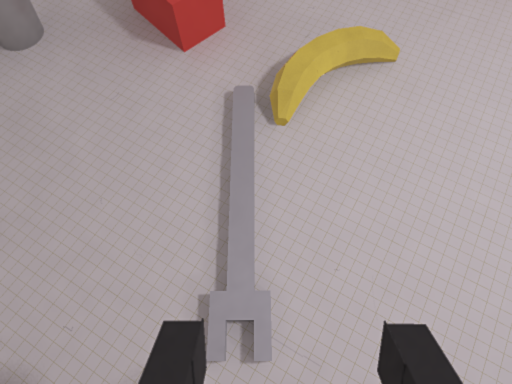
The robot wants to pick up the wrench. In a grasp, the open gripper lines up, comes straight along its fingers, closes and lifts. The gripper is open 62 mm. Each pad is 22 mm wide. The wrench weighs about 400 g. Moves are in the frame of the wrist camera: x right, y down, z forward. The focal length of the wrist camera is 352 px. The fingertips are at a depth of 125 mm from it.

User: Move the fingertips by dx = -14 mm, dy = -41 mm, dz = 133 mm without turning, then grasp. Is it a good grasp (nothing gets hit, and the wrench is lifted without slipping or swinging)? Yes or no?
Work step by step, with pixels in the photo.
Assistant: Open fingertips: (212, 210) and (296, 210)
Their height above the table: 15 mm
Way in: clear.
The fingers overlap it by 5 mm from their tips.
Width at the pads: 18 mm
Once gripped, the pads press on it head-on.
Weight: about 400 g
Center of mass: (242, 213)
The pads can hold that.
Answer: Yes
